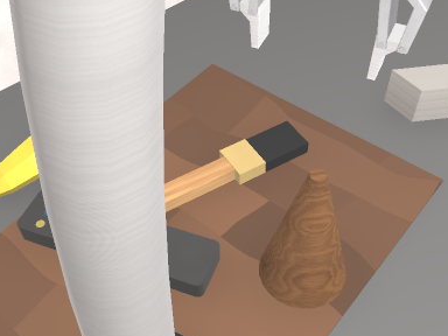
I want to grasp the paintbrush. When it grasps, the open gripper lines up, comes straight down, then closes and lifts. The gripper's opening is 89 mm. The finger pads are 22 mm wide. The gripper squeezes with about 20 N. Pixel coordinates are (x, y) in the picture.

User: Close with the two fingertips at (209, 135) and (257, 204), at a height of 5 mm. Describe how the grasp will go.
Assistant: It's held firmly, and lifts cleanly.
